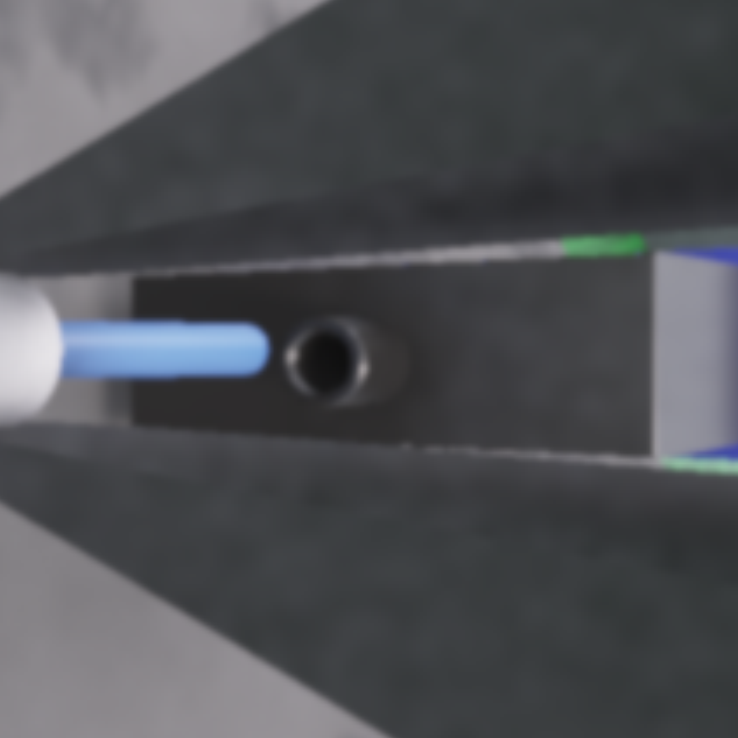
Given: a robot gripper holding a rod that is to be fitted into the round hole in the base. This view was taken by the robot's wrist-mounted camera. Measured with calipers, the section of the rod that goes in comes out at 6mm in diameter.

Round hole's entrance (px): (319, 361)
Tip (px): (244, 349)
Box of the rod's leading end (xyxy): [223, 326, 266, 373]
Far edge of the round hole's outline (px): (292, 362)
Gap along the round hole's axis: 6.8 mm
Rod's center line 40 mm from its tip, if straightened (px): (52, 349)
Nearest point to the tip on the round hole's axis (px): (293, 362)

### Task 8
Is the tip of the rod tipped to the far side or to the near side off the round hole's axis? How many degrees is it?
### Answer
0 degrees

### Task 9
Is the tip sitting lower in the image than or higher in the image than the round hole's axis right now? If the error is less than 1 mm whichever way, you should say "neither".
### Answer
Higher

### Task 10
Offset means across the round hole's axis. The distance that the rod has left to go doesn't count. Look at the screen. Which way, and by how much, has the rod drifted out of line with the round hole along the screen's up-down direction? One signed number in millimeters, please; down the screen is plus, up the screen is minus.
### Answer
-1.6 mm

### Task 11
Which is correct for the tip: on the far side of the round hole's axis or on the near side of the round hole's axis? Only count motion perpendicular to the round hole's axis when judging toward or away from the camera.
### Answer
Far side
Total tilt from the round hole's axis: 0 degrees
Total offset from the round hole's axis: 6.8 mm
